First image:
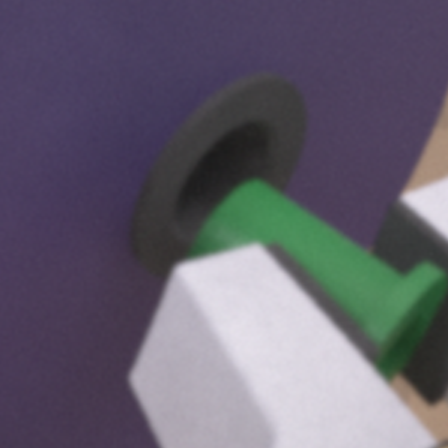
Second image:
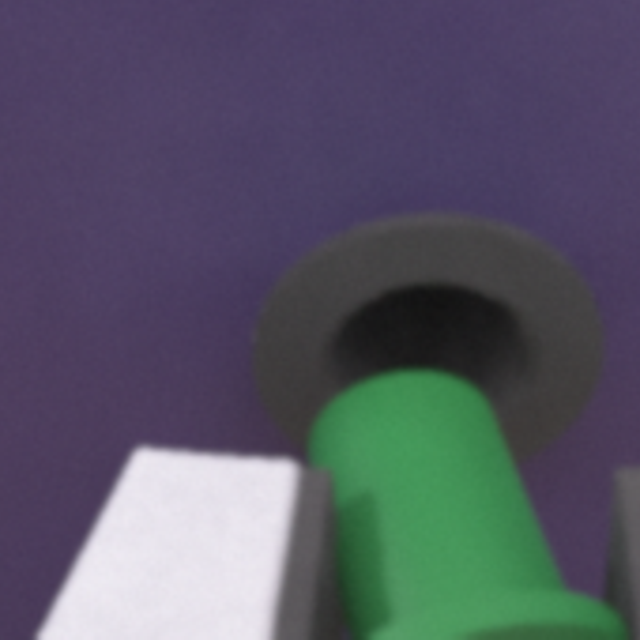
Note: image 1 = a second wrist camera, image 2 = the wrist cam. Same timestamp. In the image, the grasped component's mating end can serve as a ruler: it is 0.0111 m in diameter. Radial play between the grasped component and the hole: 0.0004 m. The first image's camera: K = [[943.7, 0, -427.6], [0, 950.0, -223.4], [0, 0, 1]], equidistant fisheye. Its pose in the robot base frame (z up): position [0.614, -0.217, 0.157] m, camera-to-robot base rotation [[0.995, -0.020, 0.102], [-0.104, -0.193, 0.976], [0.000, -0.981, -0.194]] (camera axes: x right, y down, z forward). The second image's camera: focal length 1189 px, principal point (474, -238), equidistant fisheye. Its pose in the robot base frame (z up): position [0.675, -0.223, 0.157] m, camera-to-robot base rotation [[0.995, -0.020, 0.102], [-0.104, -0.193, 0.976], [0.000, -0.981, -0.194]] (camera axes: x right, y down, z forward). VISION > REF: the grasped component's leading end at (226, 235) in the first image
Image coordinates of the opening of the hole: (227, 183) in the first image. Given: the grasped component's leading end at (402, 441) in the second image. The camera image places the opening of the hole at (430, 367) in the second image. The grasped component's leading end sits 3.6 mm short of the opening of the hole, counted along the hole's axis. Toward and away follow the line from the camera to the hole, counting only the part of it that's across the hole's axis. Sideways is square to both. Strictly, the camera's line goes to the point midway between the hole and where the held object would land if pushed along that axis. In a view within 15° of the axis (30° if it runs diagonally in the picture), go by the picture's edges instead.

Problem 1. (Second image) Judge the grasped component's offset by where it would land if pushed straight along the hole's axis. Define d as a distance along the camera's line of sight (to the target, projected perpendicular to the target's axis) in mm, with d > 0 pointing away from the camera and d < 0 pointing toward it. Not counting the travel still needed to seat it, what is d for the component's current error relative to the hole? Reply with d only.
2.7
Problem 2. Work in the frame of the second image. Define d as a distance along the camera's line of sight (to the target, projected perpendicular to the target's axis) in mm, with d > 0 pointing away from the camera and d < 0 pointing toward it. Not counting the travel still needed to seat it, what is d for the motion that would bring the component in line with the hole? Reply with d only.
-2.7
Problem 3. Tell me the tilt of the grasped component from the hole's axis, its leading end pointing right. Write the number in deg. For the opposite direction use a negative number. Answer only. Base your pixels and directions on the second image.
-8
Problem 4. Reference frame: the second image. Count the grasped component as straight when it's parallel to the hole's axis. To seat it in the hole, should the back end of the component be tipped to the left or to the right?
left
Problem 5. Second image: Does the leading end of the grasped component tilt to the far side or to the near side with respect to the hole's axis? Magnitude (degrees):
near side, 1°
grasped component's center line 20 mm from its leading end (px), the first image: (388, 355)
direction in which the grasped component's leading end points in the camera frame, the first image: [-0.24, -0.19, 0.95]
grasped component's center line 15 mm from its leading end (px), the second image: (462, 632)
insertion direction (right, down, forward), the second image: [-0.10, -0.19, 0.98]
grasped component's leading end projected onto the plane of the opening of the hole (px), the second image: (399, 402)
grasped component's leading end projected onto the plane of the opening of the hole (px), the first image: (204, 214)
